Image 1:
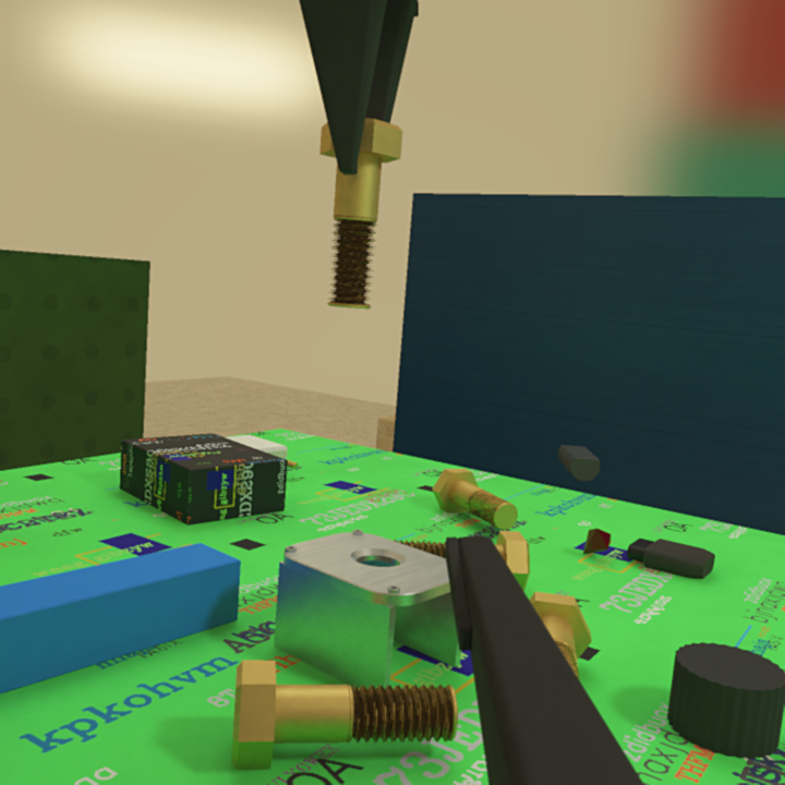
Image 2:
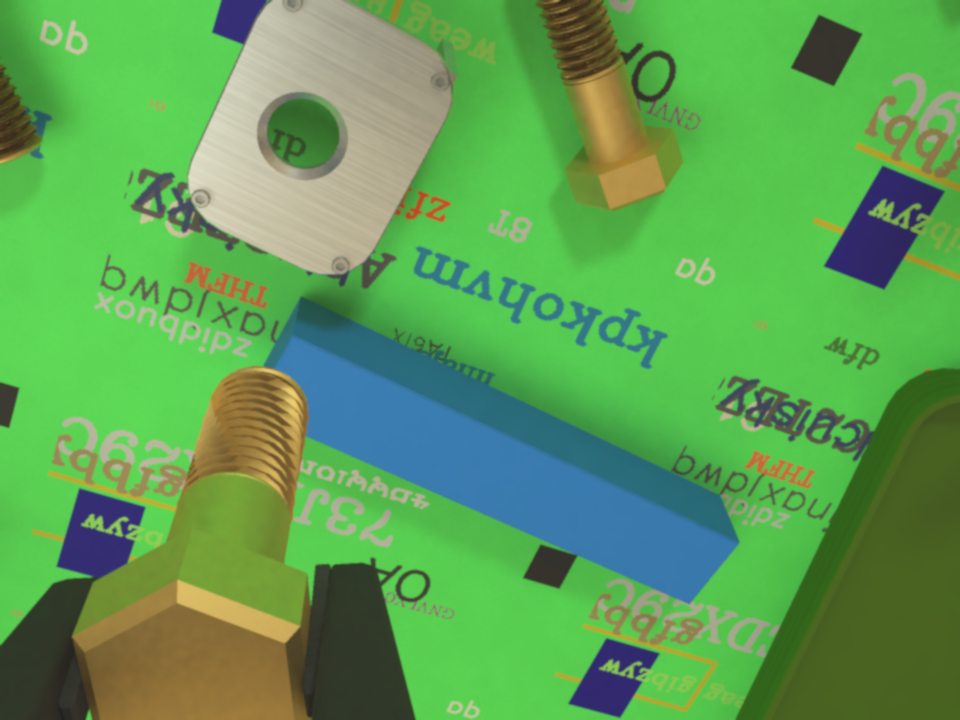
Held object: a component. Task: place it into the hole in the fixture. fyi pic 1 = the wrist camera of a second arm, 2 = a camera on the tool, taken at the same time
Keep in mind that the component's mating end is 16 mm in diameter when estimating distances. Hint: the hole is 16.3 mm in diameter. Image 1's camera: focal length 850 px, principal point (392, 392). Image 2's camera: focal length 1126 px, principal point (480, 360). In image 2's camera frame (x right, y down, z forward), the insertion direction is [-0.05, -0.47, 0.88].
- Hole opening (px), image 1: (378, 557)
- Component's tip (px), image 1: (349, 307)
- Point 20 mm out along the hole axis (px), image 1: (382, 503)
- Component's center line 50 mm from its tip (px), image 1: (359, 162)
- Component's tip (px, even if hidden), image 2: (260, 406)
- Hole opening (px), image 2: (302, 136)
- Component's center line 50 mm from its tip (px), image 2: (211, 614)
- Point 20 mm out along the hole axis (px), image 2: (294, 165)
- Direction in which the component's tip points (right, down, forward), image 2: [-0.05, -0.47, 0.88]
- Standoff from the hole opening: 89.3 mm
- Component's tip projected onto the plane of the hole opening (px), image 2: (307, 211)
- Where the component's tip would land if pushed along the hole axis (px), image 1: (331, 550)
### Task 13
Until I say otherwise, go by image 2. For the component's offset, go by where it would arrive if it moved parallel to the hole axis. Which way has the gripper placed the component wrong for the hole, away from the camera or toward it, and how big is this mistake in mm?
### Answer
Away from the camera, 16.8 mm.
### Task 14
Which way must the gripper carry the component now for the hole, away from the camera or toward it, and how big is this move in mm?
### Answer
Toward the camera, 16.8 mm.
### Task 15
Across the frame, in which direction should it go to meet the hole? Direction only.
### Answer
left
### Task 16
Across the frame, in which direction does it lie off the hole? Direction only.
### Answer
right
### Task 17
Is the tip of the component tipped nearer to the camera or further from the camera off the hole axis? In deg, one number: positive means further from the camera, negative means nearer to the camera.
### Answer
0
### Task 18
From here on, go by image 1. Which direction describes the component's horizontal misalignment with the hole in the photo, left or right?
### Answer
Left
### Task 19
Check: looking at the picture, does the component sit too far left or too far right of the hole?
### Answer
Too far left
